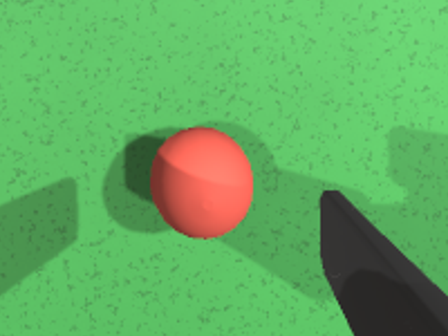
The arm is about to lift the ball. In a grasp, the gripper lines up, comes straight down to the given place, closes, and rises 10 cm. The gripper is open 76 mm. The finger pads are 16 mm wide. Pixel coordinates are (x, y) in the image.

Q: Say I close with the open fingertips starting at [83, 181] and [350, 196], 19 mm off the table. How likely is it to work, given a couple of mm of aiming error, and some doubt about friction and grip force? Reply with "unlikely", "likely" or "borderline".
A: borderline
